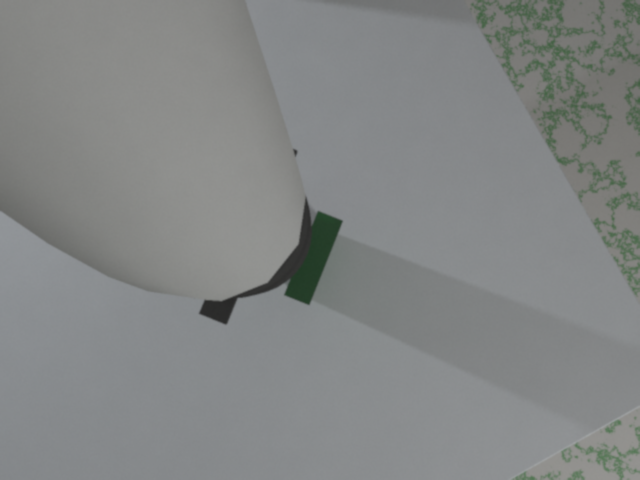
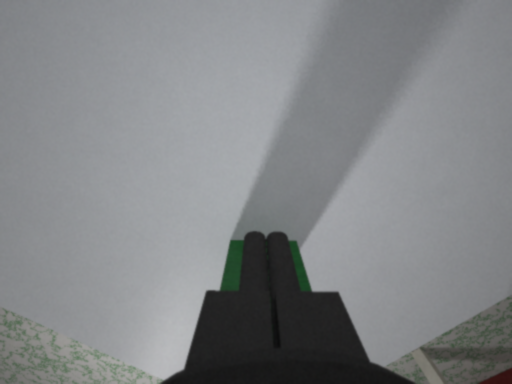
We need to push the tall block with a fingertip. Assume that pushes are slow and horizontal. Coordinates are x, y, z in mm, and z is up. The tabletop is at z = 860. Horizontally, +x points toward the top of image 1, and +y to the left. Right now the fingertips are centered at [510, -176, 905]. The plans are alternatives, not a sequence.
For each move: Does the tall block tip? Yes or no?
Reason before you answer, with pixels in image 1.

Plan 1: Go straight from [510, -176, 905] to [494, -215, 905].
Center of mass: [314, 260]
Path: [263, 241] to [313, 261]
The push is 45 mm up, and the edge of the base is 9 mm past the center of mass.
Tipping takes table friction over about 0.2, and most tables have more.
Answer: Yes

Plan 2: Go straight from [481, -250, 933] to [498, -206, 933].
Center of mass: [314, 260]
Path: [363, 279] to [301, 254]
The push is 73 mm up, and the edge of the base is 9 mm past the center of mass.
Tipping takes table friction over about 0.1, and most tables have more.
Answer: Yes
